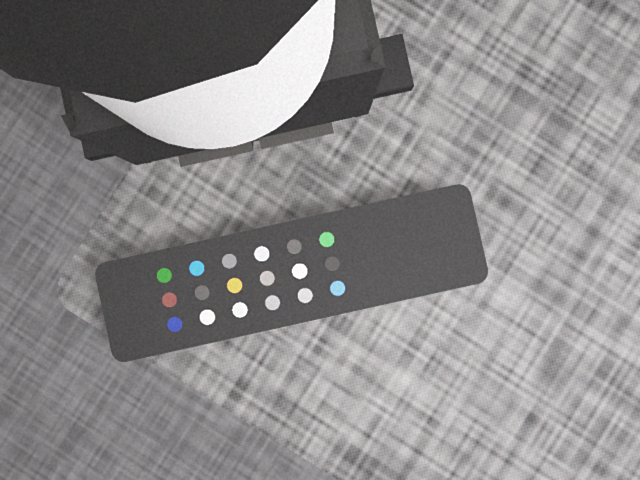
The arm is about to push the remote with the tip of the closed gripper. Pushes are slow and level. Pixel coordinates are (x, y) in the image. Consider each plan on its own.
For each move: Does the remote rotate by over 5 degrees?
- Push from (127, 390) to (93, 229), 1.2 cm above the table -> Yes.
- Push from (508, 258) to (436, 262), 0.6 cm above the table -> No.
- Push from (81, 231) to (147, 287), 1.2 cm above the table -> Yes.
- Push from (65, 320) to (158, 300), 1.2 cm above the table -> No.
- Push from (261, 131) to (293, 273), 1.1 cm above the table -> No.
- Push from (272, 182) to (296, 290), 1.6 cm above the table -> No.
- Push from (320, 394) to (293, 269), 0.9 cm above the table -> No.
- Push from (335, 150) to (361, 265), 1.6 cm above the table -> Yes.
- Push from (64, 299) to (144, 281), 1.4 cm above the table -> No.
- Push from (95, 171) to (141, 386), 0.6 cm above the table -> Yes.
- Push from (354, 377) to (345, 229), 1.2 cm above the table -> Yes.
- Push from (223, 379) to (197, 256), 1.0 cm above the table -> Yes.
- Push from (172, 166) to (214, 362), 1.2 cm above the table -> Yes.
